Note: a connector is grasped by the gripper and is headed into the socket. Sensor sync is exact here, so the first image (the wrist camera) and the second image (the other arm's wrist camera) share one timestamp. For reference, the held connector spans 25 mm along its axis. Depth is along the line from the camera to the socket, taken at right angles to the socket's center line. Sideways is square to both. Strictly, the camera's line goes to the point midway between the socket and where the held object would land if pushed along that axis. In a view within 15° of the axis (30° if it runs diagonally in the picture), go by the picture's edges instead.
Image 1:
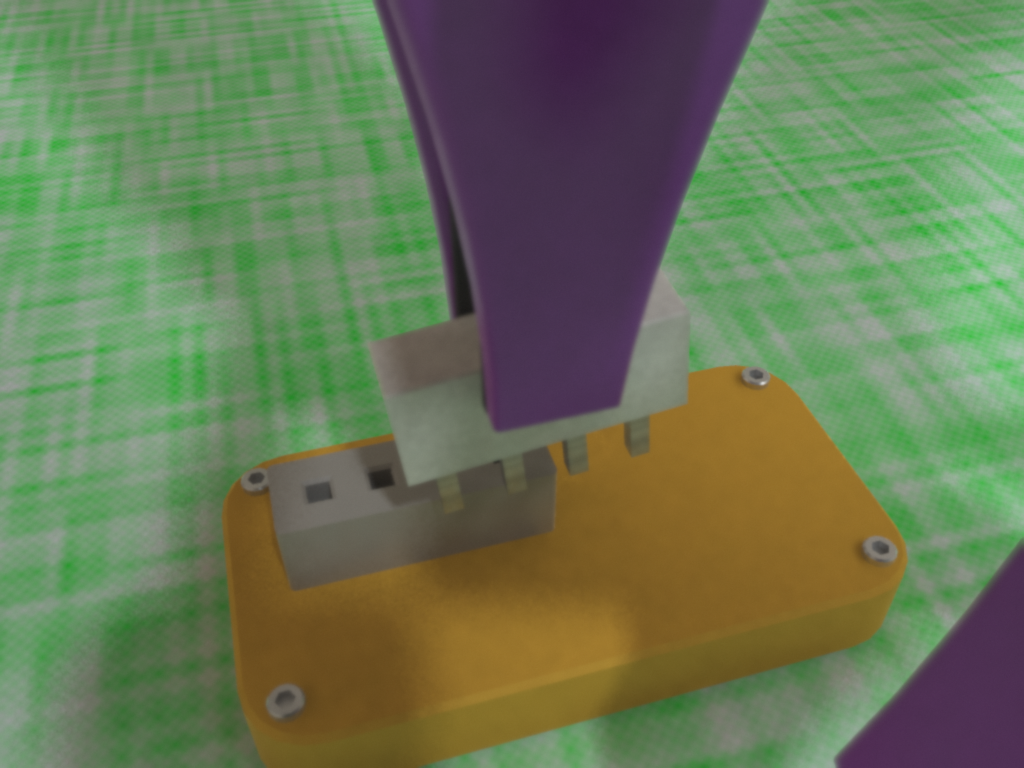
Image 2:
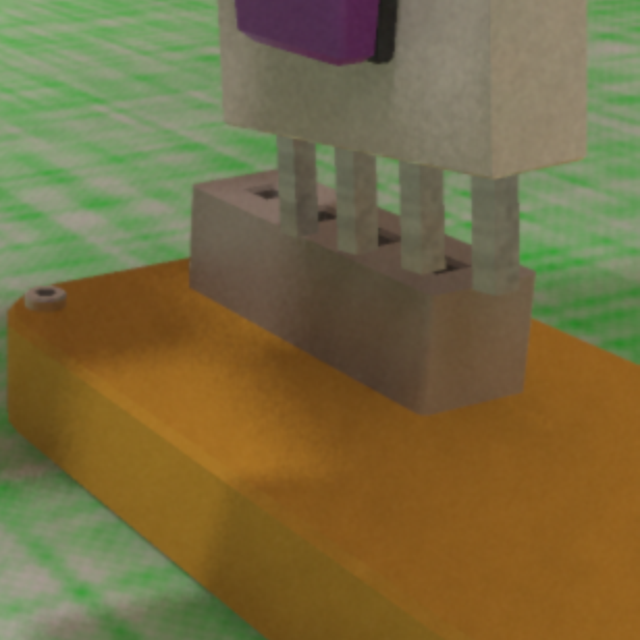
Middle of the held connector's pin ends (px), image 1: x=545, y=475
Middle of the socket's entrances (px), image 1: x=411, y=469
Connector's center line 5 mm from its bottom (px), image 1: x=542, y=449
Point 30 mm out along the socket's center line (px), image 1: x=391, y=280
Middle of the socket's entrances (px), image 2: x=348, y=224
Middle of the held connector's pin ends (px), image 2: x=389, y=259
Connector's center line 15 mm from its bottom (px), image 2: x=385, y=87
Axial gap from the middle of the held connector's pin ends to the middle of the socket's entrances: 3.0 mm
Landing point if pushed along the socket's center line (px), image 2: x=387, y=291
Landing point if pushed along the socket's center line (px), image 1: x=545, y=491

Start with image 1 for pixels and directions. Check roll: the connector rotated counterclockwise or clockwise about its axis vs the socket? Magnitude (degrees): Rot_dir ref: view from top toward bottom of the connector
0 degrees

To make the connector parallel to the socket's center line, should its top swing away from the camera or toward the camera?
Away

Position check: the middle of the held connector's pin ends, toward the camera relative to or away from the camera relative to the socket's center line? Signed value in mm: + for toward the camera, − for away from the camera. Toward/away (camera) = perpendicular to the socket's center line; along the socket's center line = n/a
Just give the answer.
4.7

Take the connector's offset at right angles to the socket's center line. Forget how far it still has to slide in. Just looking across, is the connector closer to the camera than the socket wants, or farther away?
closer

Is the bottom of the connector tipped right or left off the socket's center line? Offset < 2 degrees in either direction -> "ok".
Right

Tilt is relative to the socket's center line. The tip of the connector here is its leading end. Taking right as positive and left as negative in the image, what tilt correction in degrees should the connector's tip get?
-6°
